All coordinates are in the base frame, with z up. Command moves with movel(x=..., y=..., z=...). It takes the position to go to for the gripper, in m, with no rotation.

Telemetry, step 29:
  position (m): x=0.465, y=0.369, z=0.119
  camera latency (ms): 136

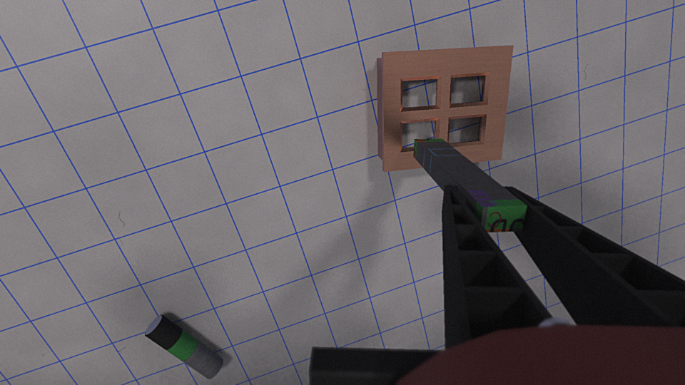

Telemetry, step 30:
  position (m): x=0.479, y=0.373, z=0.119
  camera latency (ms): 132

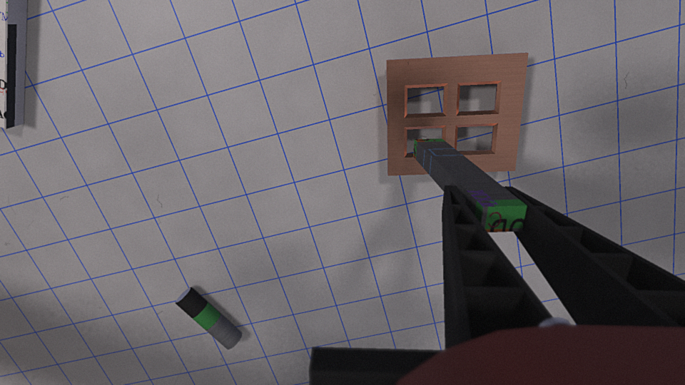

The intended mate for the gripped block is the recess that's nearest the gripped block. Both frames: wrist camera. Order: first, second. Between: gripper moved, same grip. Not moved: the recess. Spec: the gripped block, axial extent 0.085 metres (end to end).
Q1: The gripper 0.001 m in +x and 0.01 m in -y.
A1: movel(x=0.480, y=0.363, z=0.119)

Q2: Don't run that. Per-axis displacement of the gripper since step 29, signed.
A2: x=0.014, y=0.004, z=0.000

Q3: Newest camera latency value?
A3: 132 ms
